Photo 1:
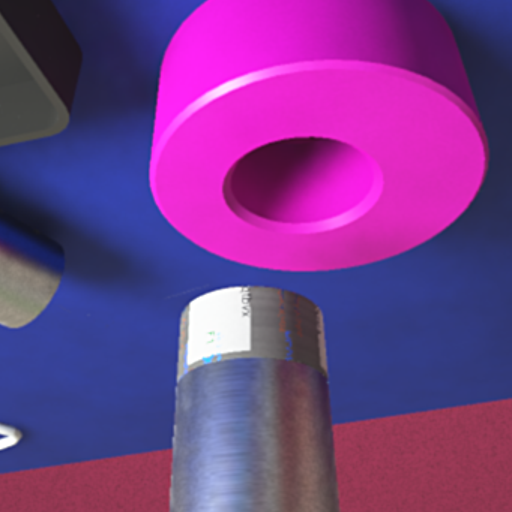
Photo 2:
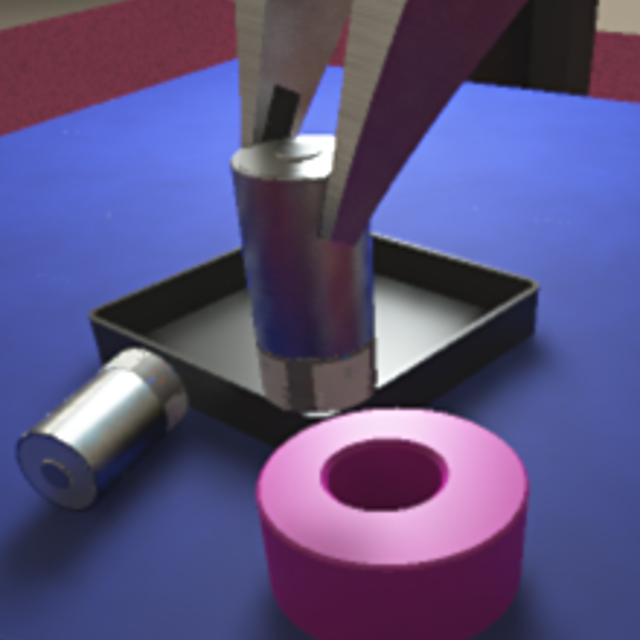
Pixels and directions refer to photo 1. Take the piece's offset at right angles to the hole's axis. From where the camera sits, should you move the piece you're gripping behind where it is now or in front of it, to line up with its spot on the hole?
In front
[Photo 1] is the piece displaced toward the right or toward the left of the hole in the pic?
toward the left
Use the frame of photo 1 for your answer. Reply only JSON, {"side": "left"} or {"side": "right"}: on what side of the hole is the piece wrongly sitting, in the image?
{"side": "left"}
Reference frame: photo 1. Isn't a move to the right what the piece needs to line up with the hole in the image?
Yes
